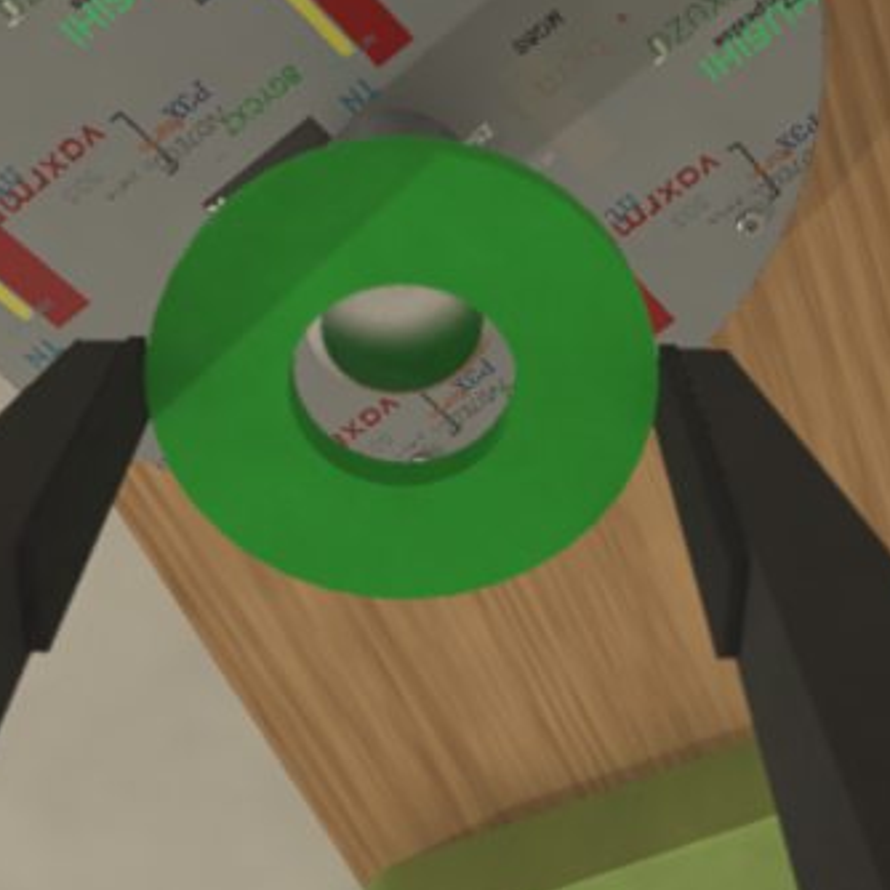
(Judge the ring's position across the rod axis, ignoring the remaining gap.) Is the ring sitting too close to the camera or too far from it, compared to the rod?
Too close
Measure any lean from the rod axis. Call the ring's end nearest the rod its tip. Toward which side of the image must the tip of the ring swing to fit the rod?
Left
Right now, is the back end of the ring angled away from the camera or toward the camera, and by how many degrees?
Toward the camera, 4 degrees
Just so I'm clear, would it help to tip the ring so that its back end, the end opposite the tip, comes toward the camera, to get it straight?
No
